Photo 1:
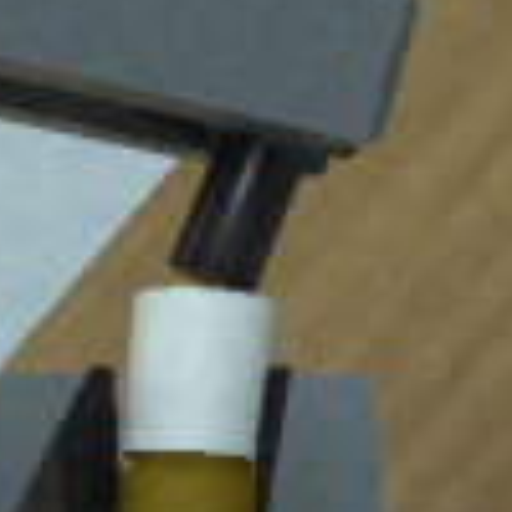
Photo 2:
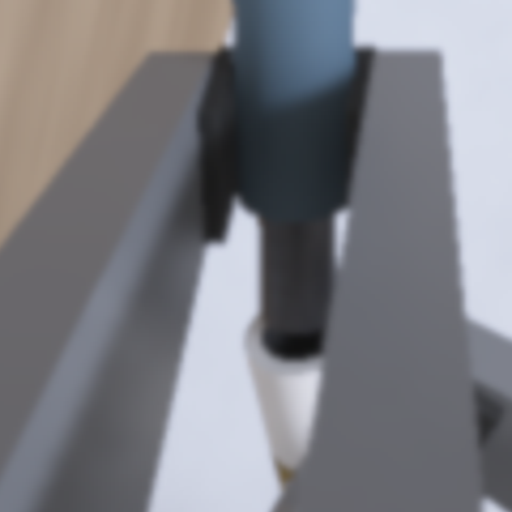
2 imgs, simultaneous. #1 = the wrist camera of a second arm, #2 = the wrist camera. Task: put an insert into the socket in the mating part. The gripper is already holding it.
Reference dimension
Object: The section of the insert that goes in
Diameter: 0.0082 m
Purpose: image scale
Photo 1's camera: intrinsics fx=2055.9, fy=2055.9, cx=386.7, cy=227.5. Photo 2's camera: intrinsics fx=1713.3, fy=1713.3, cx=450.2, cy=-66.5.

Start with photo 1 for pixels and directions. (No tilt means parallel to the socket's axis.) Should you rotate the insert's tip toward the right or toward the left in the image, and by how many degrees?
Toward the right, 17°
